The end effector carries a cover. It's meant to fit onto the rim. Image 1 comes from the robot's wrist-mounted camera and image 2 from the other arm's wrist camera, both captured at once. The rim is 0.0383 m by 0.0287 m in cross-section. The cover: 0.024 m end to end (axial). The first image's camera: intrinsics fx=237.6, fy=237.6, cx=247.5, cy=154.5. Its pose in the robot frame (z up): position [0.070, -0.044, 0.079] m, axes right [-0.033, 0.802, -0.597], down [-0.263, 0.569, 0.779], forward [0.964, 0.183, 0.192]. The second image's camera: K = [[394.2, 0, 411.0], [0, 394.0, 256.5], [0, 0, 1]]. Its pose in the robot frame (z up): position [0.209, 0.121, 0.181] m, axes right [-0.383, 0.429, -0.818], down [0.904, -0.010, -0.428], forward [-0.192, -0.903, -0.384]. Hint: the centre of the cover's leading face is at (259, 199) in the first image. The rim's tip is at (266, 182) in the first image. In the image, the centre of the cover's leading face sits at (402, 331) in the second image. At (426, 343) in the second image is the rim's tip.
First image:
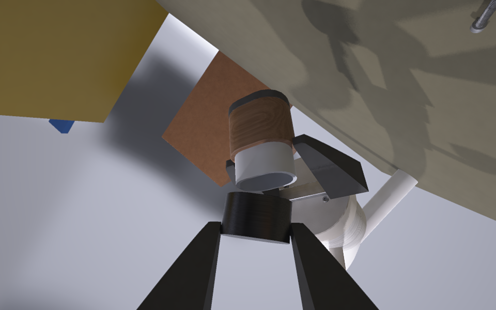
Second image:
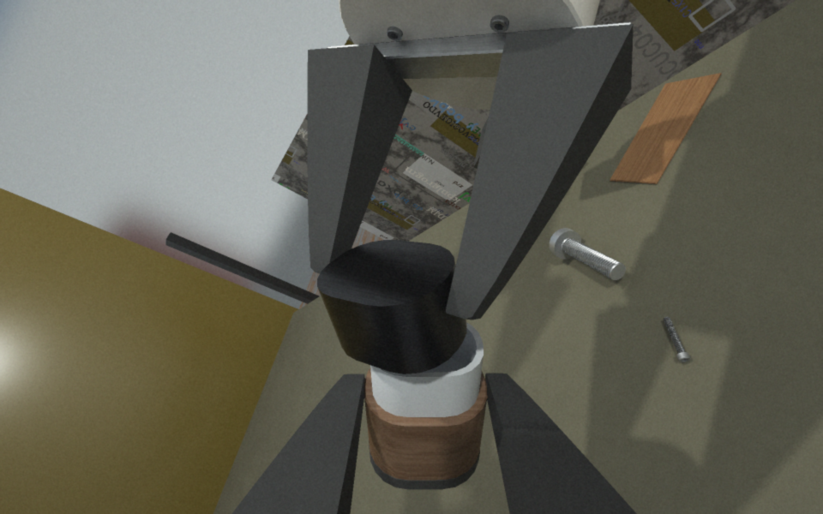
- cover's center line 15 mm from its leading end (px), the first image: (256, 223)
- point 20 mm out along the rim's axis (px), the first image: (269, 214)
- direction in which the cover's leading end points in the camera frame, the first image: [0.13, -0.92, 0.37]
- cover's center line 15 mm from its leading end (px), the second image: (391, 293)
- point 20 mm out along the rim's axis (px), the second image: (426, 296)
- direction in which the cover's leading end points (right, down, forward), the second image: [0.21, 0.85, 0.48]
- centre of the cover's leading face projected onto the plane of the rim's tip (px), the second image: (402, 350)
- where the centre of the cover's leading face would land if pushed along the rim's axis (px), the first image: (258, 186)
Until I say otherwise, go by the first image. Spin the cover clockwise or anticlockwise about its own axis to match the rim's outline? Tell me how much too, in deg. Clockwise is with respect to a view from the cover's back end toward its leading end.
anticlockwise, 33 deg
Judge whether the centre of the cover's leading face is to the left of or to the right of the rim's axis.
left
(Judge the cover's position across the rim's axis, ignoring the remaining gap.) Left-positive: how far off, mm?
5.4 mm
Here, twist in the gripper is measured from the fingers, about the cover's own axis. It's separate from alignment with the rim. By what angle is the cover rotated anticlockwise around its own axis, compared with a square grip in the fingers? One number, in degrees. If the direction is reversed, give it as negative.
0
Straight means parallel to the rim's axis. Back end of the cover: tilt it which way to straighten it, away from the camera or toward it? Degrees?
Toward the camera, 4°
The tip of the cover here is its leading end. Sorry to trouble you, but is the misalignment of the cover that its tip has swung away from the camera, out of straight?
No
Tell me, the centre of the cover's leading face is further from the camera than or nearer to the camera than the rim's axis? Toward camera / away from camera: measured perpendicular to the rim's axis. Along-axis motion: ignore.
further
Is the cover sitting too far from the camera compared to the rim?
Yes
